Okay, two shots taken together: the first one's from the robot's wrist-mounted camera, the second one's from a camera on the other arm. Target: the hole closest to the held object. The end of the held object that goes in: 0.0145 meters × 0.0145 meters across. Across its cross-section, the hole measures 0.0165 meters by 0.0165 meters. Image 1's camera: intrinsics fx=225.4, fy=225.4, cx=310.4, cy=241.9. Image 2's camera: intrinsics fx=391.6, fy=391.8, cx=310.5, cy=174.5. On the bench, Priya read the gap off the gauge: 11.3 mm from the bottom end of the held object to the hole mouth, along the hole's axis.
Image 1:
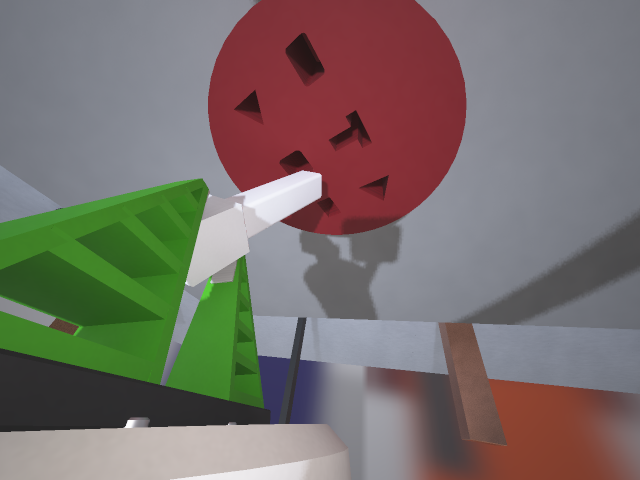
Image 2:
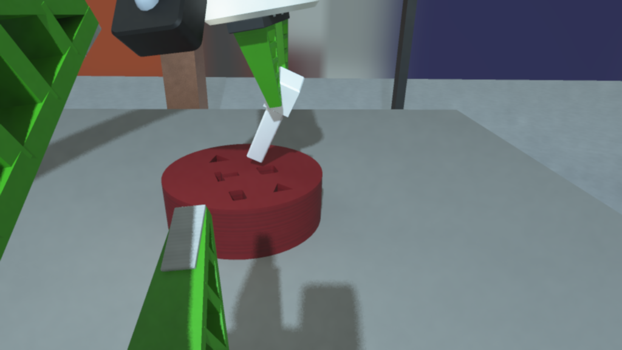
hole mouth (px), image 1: [296, 166]
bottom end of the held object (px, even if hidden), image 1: [311, 184]
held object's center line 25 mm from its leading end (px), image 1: [284, 196]
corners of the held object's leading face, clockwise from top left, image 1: [302, 171], [321, 174], [320, 196], [303, 192]
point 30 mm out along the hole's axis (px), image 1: [285, 198]
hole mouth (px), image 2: [267, 169]
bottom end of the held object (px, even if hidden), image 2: [256, 155]
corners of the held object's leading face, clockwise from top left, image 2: [251, 147], [264, 153], [260, 162], [247, 156]
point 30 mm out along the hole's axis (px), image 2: [266, 137]
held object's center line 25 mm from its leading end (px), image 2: [264, 135]
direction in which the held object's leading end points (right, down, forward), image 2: [-0.38, 0.62, 0.69]
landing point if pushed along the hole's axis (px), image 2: [256, 166]
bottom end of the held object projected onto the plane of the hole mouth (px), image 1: [314, 172]
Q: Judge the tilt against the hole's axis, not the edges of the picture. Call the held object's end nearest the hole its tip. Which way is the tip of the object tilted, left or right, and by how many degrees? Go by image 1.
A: Right, 29 degrees
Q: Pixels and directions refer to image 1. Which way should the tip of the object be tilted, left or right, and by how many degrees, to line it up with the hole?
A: Left, 29 degrees
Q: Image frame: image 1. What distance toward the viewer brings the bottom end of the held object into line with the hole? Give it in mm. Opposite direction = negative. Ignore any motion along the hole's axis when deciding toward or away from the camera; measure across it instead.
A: 0.5
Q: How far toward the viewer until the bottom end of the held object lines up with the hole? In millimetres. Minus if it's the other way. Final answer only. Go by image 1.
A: 0.5
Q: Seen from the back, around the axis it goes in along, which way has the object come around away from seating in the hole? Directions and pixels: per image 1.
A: Clockwise
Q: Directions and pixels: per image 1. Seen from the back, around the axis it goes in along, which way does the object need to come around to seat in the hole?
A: Counterclockwise
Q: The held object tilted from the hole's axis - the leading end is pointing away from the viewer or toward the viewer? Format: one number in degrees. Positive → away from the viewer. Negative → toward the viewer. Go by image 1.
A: 11
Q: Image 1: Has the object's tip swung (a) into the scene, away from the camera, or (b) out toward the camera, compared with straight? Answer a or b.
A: a
